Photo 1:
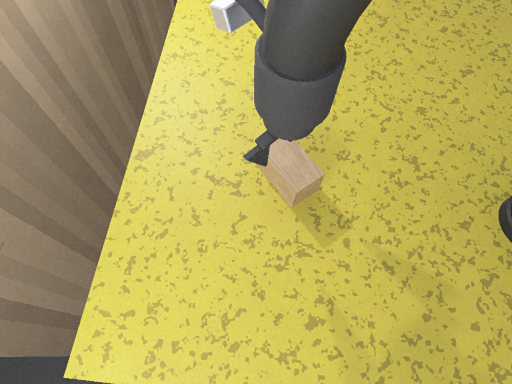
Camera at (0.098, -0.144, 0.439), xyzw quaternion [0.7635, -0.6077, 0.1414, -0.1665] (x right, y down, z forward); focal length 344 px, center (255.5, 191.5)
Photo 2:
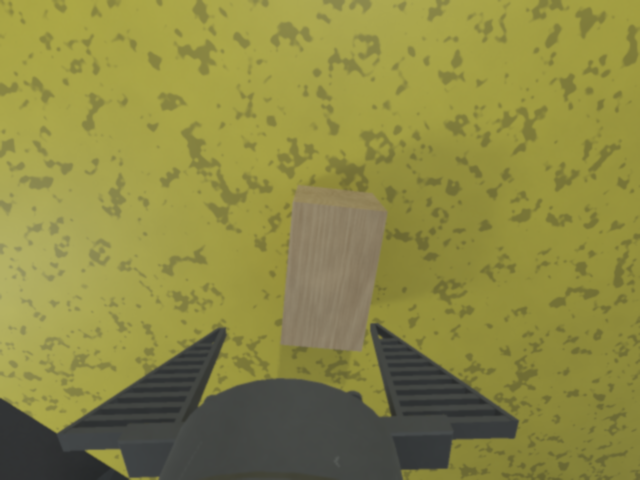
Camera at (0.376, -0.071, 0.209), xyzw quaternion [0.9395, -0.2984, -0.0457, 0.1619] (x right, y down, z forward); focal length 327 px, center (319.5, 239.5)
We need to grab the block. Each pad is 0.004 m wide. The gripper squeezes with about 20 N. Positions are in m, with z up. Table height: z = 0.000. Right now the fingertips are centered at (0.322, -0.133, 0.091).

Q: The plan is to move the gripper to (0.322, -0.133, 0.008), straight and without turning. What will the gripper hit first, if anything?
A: The block

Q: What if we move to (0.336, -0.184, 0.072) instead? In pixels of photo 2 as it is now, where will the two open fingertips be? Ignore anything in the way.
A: (322, 365) and (441, 361)

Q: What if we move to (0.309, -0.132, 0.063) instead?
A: (218, 310) and (338, 306)
